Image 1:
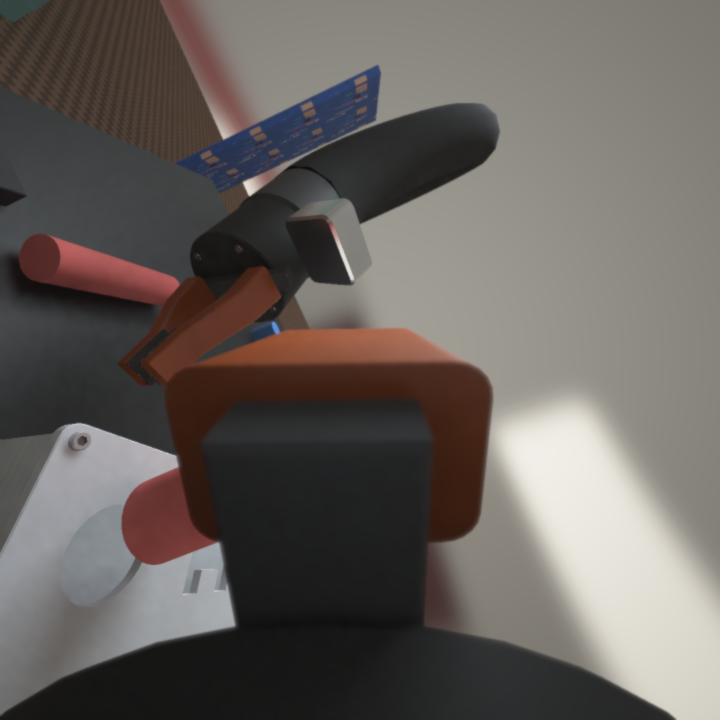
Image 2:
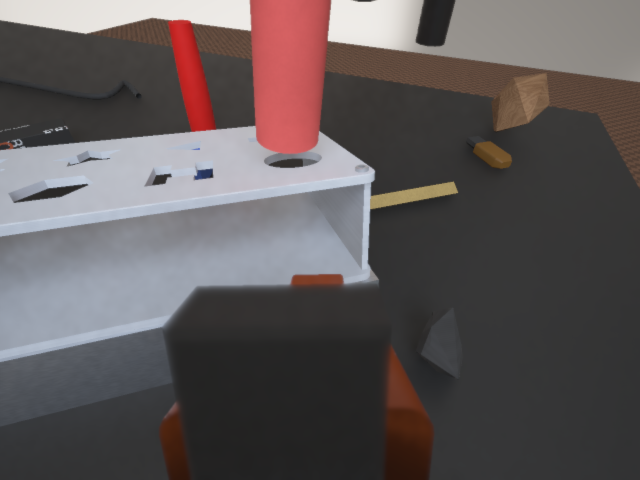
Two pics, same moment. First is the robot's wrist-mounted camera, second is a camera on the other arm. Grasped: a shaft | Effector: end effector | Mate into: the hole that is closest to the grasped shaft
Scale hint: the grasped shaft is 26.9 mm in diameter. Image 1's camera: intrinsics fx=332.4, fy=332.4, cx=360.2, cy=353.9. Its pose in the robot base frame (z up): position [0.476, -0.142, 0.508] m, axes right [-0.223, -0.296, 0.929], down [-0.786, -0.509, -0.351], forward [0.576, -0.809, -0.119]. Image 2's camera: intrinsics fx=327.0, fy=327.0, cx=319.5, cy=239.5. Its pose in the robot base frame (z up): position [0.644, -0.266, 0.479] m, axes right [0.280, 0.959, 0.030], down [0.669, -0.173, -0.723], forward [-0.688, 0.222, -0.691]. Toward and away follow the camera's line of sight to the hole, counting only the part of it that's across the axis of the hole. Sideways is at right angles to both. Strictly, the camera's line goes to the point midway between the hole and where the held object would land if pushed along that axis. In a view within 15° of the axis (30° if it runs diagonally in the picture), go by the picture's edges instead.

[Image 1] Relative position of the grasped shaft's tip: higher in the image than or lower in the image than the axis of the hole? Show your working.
Tip at [158, 519], hole at [109, 552]
Gap along the axis ≈ 12.3 mm
Pushed straight in, it lands at [130, 520]
Its miss has a component of 33.1 px toward the top of the picture
Scale that way ≈ 3.58 px/mm
Offset = 33.1 / 3.58 = 9.2 mm
So: Higher
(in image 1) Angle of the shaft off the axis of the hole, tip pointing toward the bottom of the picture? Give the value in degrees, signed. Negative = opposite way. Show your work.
Tip at [158, 519]
10 mm back along its center line: [183, 509]
If it were straight, that would be at [183, 518]
The difference has a component of 9.6 px toward the top of the picture
At about 3.46 px/mm, that's 9.6 / 3.46 = 2.8 mm
Its back end leans asin(2.8 / 10) = 16° that way, so its tip points toward the bottom of the picture
So: 16
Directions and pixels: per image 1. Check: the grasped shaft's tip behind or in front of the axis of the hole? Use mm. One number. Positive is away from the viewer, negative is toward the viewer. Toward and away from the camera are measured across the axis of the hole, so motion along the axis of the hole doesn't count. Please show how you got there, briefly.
Image 1: tip at [158, 519], hole at [109, 552]
Image 2: tip at [287, 137], hole at [293, 158]
Let g be the gap along the axis, d the offset away from image 1's camera, and s the offset downward in image 1
s ≈ -9.3 mm
In image 1 it looks 10.7 mm out along the axis: 0.64 g + 0.77 d + 0.04 s = 10.7
In image 2 it looks 9.1 mm out along the axis: 0.96 g - 0.07 d + 0.27 s = 9.1
Solving: g = 12.4 mm, d = 4.1 mm
So: 4.1
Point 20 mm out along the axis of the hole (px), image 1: [159, 552]
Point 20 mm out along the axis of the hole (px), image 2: [289, 115]
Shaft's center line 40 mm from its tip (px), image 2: [290, 31]
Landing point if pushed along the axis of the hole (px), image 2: [289, 165]
